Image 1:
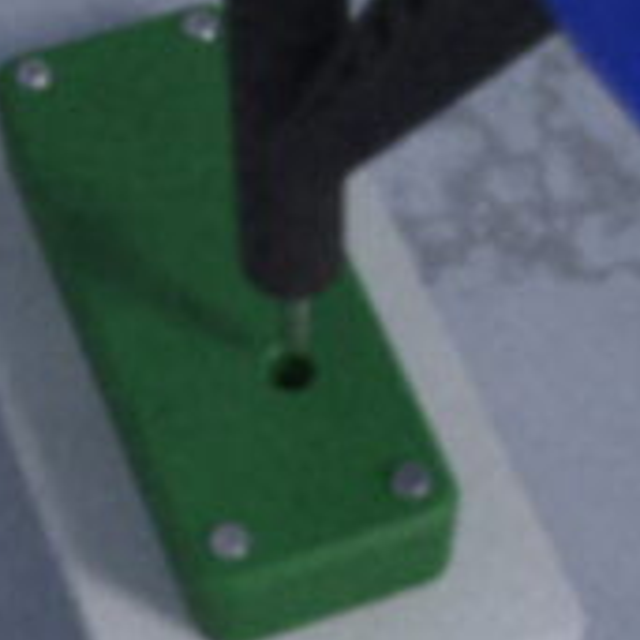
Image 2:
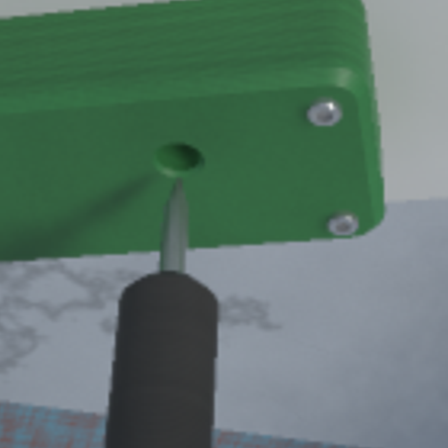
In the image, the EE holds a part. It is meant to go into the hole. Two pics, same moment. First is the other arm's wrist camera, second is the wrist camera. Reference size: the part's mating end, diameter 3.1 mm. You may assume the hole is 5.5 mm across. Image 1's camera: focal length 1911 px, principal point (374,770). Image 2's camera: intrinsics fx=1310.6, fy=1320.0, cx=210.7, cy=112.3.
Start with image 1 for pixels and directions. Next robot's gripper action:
It's lined up and straight, so guide it straight in.
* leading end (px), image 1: (292,354)
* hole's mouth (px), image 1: (290,368)
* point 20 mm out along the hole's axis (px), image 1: (288,261)
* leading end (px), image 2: (178,178)
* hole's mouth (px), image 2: (178,160)
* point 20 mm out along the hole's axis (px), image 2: (167,296)
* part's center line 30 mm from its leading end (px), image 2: (162,397)
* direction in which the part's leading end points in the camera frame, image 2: [0.04, -0.75, 0.66]
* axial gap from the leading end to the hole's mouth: 3.1 mm
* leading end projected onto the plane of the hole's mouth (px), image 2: (180,159)
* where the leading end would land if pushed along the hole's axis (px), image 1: (293,370)
